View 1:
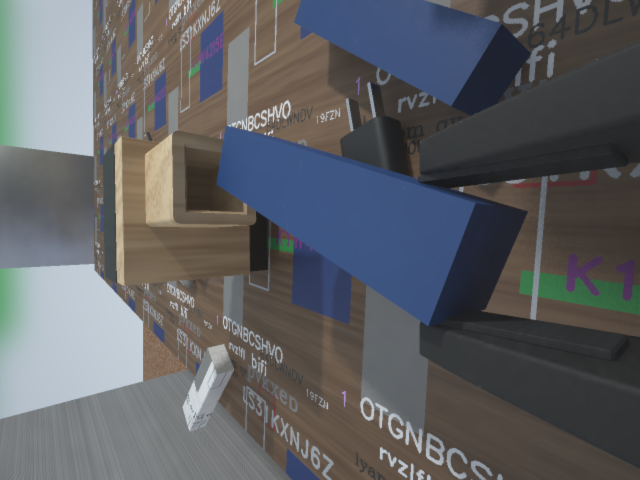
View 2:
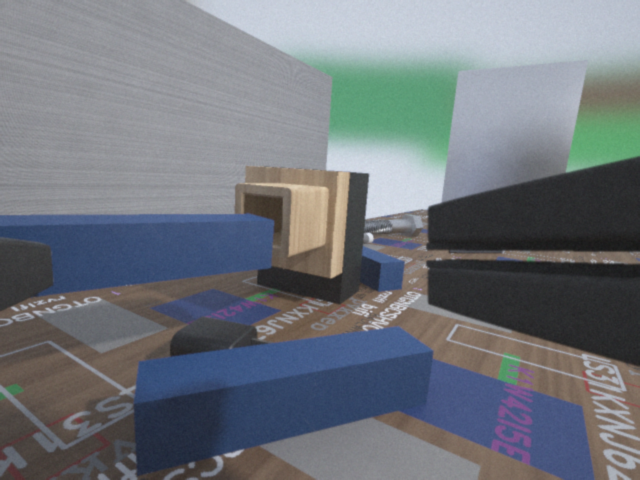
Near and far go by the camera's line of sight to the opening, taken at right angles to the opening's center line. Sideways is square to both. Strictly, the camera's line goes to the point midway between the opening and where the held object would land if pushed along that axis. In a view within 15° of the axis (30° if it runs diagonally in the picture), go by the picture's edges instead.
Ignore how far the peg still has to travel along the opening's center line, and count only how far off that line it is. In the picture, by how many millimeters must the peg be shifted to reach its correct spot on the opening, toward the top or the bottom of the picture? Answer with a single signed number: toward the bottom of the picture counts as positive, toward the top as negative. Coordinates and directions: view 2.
-10 mm
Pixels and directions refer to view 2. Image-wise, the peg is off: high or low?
Low
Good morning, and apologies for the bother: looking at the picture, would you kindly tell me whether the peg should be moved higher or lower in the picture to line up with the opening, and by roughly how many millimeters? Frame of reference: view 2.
Higher, by 10 mm
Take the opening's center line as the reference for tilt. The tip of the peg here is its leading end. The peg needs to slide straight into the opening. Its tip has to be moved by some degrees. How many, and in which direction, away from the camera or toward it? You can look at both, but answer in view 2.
20.6 degrees, away from the camera.
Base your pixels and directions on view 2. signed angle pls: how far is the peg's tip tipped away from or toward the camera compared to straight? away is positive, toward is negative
-20.6°
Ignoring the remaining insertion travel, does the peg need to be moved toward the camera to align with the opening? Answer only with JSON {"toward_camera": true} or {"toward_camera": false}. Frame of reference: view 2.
{"toward_camera": false}
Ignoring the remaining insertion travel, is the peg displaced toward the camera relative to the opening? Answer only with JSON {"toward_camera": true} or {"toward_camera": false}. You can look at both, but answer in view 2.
{"toward_camera": true}
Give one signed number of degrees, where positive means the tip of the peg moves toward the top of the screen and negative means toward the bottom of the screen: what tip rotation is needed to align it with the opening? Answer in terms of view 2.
6.9
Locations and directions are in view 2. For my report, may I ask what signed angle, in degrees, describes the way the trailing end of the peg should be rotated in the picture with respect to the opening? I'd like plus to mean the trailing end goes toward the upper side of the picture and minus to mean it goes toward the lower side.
-6.9°
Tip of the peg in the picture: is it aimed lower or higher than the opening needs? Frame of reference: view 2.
lower
